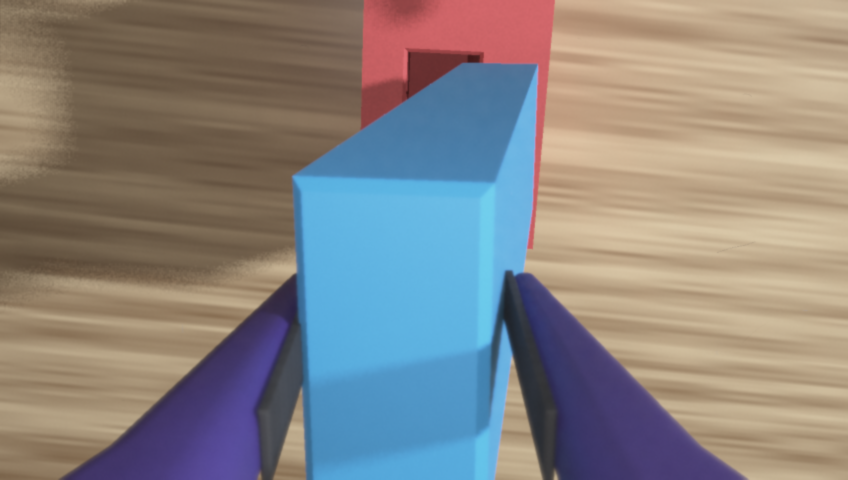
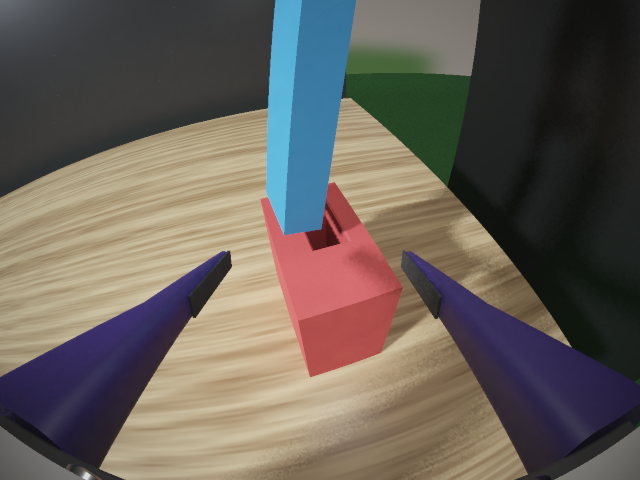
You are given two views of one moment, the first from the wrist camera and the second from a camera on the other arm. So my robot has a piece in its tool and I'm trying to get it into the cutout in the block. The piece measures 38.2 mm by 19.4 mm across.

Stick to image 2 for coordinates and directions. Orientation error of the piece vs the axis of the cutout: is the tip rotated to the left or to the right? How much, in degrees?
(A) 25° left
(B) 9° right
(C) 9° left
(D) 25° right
C
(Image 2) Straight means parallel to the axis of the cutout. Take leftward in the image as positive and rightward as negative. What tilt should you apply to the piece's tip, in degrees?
-9°
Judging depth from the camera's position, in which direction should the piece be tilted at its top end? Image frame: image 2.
Toward the camera's position
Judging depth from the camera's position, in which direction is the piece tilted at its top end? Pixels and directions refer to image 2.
Away from the camera's position
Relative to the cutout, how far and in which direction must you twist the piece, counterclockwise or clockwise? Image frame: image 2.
Twist it 3° clockwise.
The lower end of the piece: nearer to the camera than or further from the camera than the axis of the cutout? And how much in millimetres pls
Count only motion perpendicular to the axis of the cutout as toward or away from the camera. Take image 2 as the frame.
nearer, 3.0 mm
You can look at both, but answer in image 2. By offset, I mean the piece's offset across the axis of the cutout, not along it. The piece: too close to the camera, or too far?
Too close
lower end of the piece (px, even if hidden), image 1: (498, 135)
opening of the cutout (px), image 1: (440, 124)
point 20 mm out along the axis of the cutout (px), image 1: (441, 136)
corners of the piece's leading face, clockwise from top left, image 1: (468, 67), (533, 68), (528, 202), (466, 200)
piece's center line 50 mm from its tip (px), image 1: (481, 173)
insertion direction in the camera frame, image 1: [0.00, -0.29, 0.96]
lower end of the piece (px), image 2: (291, 211)
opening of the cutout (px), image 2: (319, 221)
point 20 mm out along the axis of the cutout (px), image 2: (318, 193)
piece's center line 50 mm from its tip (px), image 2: (298, 122)
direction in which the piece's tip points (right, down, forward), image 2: [-0.11, 0.74, 0.67]
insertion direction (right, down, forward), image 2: [0.04, 0.71, 0.71]
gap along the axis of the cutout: 12.2 mm
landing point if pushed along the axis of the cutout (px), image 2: (293, 227)
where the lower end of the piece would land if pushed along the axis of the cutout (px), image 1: (495, 128)
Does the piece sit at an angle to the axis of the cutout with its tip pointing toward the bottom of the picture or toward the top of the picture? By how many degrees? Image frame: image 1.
0°
